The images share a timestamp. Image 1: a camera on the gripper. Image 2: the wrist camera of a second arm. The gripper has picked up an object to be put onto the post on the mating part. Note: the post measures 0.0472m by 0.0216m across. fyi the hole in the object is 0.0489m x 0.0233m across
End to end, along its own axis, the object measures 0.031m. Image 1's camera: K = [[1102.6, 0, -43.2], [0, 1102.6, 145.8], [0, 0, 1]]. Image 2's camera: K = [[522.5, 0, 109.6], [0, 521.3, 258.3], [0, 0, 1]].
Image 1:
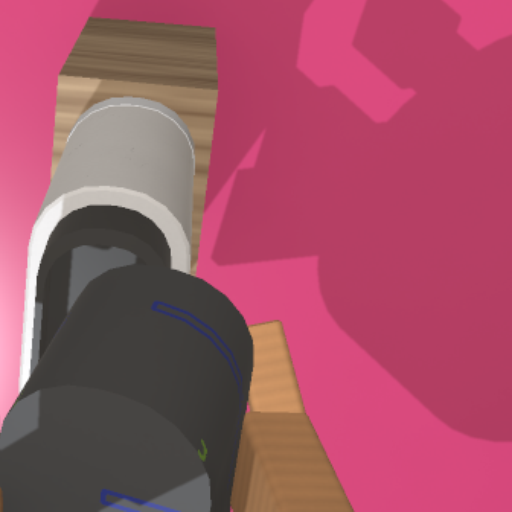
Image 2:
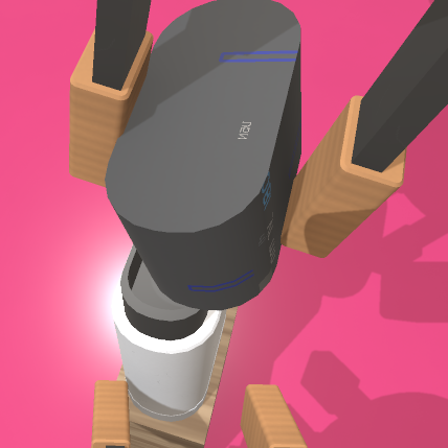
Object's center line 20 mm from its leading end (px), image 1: (115, 503)
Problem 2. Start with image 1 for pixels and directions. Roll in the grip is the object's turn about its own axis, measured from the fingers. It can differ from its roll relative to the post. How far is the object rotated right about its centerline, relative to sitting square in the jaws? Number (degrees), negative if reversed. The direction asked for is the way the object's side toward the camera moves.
-1
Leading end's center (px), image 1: (151, 416)
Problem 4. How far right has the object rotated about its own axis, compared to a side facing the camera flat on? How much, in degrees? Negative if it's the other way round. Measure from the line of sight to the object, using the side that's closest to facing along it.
-12
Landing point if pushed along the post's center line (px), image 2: (220, 243)
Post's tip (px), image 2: (180, 237)
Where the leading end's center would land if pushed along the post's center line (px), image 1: (156, 364)
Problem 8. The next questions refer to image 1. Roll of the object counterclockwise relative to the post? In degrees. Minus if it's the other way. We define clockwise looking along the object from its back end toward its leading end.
-1
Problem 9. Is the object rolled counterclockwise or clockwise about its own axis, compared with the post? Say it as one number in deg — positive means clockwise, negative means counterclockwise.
1
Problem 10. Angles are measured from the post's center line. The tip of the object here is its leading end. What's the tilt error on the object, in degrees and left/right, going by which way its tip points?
10° right
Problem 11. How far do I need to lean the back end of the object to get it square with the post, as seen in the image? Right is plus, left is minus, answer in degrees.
10°
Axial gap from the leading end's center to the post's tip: 16.4 mm
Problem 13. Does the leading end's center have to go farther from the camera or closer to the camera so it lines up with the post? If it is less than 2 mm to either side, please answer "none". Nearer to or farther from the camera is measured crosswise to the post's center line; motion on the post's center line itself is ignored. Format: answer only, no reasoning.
none
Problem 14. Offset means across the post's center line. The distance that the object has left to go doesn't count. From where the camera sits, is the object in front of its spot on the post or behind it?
in front
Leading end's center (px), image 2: (226, 201)
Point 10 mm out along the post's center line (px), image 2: (181, 212)
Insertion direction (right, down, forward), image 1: [0.21, -0.29, 0.93]
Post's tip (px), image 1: (95, 360)
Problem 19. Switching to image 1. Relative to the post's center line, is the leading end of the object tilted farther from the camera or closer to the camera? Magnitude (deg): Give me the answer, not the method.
Closer, 8 degrees
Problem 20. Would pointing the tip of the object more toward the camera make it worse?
Yes
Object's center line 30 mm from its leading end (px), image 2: (204, 104)
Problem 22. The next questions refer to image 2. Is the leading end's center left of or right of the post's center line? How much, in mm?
Right, 9.9 mm
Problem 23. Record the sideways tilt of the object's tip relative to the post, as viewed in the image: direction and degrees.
Right, 12°
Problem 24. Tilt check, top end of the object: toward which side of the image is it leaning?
Left
